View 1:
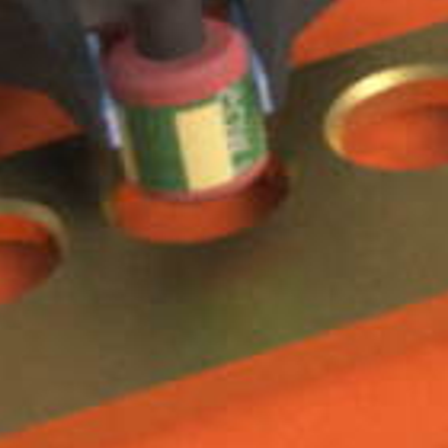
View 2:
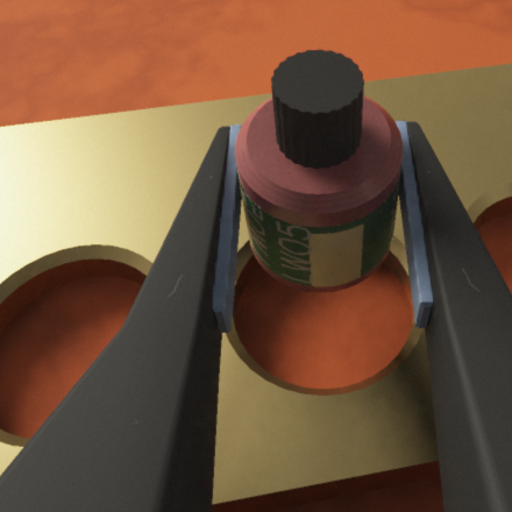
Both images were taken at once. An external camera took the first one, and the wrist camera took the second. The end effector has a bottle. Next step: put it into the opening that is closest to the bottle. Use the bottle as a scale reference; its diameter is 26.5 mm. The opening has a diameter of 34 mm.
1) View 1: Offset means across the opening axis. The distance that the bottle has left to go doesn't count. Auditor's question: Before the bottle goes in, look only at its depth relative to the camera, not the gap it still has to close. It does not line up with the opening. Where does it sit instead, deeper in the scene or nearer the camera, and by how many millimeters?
Nearer the camera, 8 mm
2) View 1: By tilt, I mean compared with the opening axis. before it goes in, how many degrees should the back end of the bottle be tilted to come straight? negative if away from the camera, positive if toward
+4°
